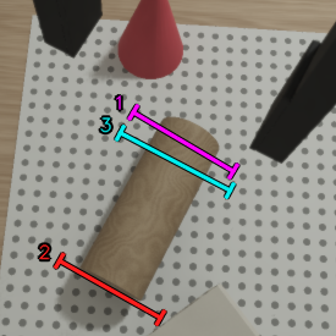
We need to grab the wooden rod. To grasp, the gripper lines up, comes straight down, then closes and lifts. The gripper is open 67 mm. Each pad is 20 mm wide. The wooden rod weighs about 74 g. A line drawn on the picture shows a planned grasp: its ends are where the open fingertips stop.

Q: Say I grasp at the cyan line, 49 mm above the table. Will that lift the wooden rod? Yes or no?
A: No
